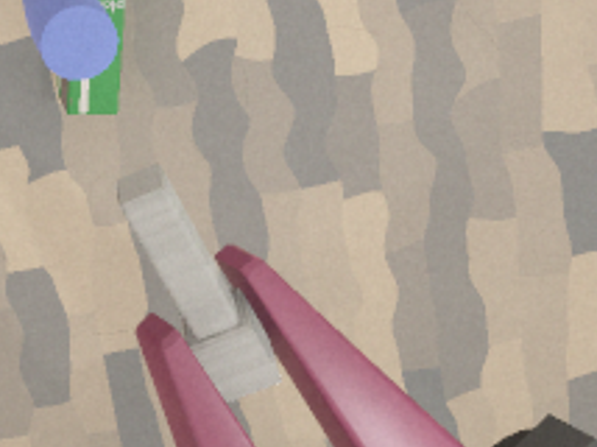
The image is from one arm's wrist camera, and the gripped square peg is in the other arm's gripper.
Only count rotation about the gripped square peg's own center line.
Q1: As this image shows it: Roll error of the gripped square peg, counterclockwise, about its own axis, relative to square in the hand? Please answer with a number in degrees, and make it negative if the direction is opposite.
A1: -28
